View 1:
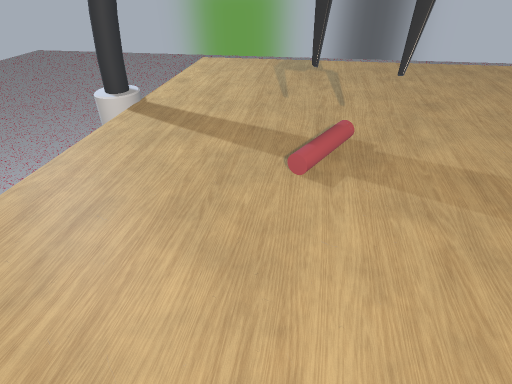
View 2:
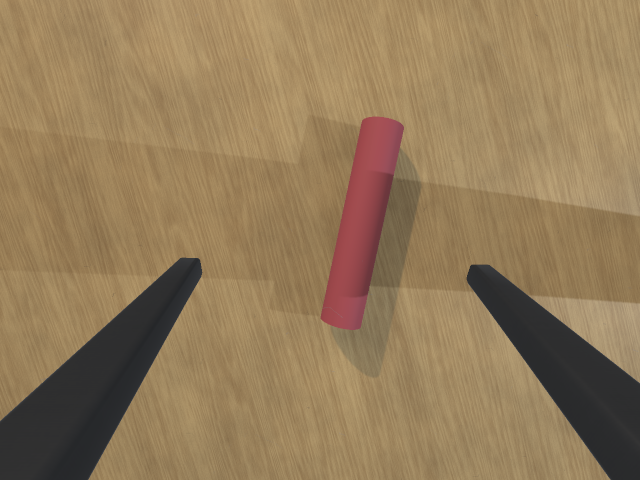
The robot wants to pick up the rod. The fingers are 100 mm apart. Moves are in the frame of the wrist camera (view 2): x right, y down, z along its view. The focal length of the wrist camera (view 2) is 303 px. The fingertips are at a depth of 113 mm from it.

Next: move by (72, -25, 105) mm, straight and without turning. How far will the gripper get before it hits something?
About 112 mm

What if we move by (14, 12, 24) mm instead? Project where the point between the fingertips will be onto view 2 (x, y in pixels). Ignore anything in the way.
(364, 290)

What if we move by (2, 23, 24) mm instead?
(339, 316)

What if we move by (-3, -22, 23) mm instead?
(327, 214)

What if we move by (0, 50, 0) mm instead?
(336, 403)

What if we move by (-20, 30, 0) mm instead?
(283, 350)

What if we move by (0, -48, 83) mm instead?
(329, 183)

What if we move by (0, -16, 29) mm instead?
(333, 228)

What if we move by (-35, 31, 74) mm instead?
(272, 307)
